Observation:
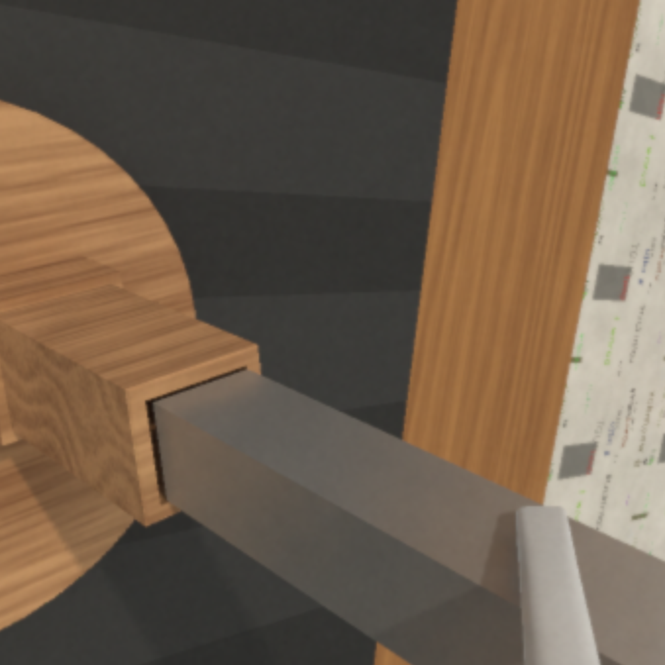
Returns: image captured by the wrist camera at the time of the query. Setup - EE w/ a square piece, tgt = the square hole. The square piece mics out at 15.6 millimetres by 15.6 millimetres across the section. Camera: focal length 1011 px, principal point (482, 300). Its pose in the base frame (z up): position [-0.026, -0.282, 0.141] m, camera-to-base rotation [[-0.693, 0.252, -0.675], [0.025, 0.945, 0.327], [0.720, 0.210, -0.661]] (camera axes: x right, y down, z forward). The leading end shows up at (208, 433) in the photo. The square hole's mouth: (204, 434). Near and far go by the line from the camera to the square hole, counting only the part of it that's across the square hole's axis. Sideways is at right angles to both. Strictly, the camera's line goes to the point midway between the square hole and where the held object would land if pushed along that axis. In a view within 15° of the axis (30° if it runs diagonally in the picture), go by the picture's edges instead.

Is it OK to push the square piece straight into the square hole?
Yes. It's lined up and straight, so push it straight in.
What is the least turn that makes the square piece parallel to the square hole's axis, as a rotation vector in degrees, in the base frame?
[0, 0, 0]
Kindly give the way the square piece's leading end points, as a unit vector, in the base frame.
[0.00, -0.01, -1.00]
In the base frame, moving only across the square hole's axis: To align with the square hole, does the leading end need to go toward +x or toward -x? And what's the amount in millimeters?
0 mm
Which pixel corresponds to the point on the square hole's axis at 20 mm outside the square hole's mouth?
(285, 478)
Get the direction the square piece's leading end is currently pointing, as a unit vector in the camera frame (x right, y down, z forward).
[-0.72, -0.22, 0.66]
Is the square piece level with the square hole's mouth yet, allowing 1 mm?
yes
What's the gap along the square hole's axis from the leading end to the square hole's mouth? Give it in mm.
0 mm
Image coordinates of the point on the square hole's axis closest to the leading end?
(205, 434)
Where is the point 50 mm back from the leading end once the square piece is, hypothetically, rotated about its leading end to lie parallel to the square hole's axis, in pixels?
(444, 563)
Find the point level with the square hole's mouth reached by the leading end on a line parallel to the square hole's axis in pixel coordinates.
(207, 433)
